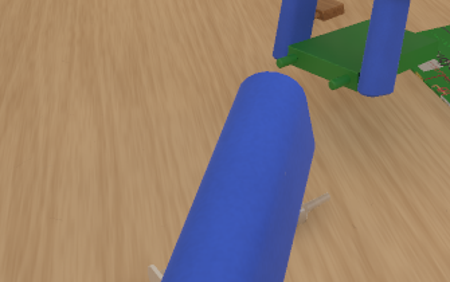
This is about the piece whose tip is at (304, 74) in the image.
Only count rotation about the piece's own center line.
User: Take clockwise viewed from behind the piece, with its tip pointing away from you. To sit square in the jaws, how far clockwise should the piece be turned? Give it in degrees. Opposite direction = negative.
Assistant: 0
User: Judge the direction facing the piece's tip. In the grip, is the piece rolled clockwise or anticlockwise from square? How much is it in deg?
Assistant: 0 degrees
